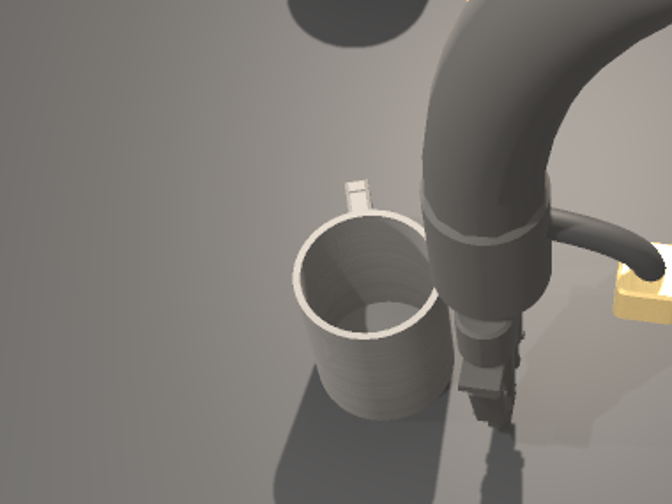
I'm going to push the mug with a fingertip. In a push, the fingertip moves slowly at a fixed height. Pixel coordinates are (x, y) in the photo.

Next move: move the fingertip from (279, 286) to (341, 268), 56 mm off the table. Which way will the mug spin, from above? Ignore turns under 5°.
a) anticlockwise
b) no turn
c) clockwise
c
